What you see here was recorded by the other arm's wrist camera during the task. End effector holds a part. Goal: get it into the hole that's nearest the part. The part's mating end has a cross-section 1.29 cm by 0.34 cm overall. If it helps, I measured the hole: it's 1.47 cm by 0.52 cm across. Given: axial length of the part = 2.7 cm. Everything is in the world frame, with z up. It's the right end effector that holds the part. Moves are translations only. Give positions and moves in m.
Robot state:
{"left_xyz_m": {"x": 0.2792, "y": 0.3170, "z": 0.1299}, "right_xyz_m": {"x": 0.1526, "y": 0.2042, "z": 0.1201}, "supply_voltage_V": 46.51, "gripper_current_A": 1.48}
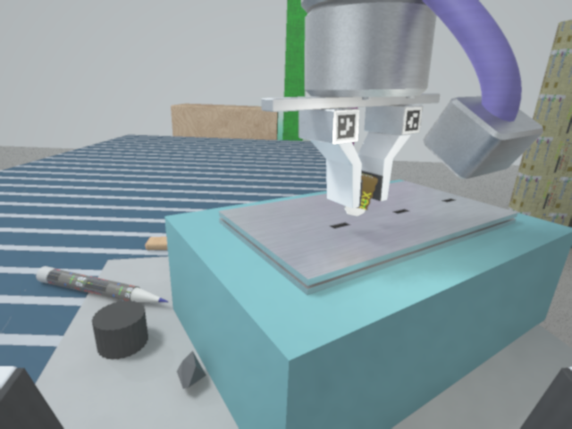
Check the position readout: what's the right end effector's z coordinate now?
0.1201
